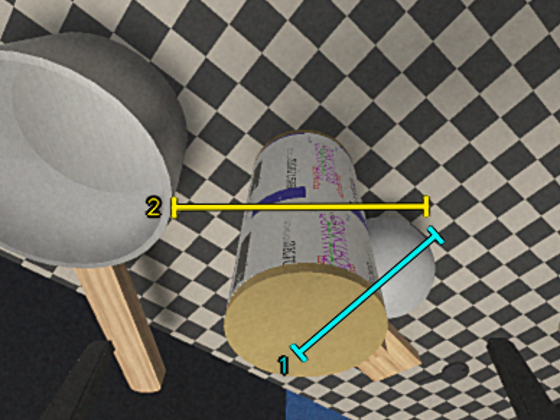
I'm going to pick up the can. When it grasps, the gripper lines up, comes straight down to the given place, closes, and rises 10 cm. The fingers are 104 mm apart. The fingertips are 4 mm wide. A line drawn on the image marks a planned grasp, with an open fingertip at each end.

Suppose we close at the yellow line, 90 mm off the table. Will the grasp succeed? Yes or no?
No
